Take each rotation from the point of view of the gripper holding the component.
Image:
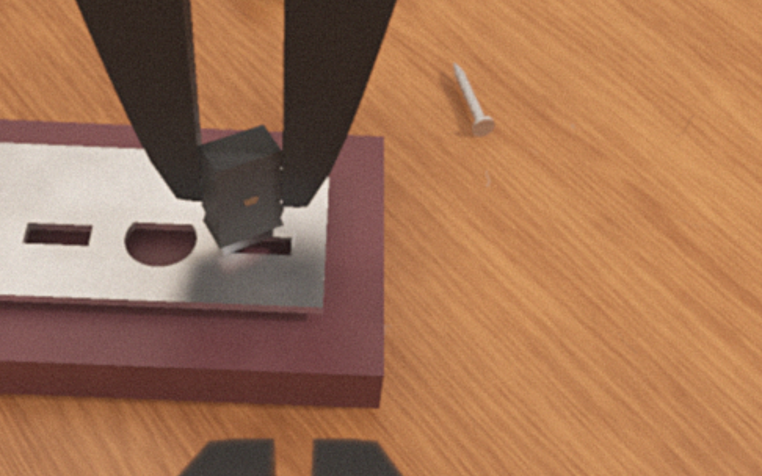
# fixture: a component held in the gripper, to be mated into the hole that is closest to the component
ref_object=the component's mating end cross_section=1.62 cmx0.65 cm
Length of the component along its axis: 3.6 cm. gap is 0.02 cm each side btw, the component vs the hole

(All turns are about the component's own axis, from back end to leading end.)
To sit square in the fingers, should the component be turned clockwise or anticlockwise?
Clockwise
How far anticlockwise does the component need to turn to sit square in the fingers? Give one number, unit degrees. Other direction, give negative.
-30.1
